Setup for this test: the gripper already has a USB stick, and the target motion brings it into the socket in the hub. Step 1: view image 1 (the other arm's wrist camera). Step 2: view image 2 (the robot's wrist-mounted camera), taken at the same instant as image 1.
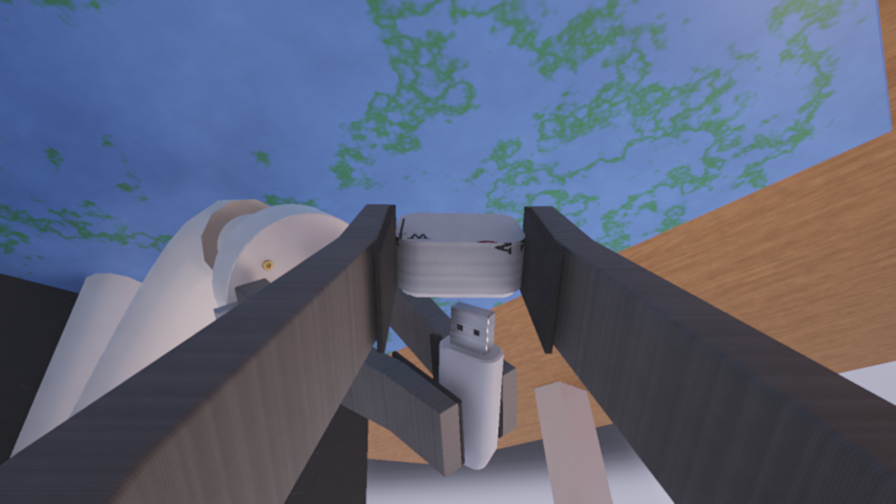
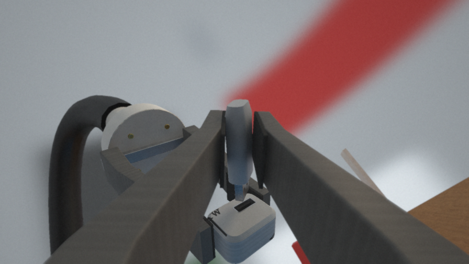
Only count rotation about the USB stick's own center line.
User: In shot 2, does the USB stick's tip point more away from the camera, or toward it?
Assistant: Away
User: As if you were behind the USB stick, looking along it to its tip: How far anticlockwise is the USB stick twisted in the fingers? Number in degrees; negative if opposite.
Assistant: -19
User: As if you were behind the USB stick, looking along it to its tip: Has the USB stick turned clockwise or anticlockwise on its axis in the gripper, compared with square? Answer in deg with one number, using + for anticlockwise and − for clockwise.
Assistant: -19
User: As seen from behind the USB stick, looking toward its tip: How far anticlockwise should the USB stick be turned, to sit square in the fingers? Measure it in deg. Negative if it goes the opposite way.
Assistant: +19
